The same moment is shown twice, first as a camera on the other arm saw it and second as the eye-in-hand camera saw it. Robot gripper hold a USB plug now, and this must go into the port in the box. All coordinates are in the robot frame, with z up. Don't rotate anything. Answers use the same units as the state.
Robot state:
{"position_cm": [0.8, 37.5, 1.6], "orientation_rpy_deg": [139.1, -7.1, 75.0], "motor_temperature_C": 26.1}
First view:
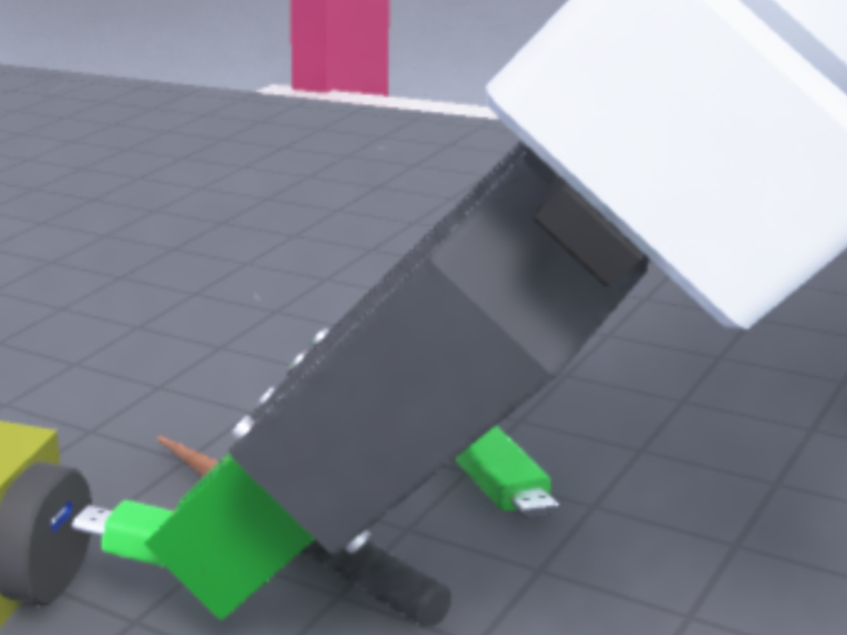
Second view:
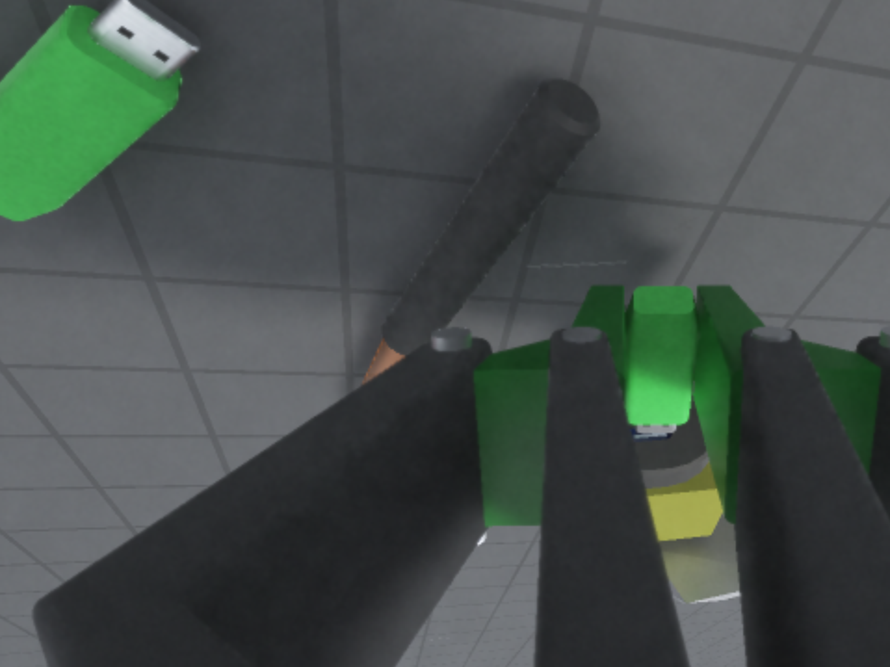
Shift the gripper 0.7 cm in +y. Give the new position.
[0.8, 38.2, 1.6]
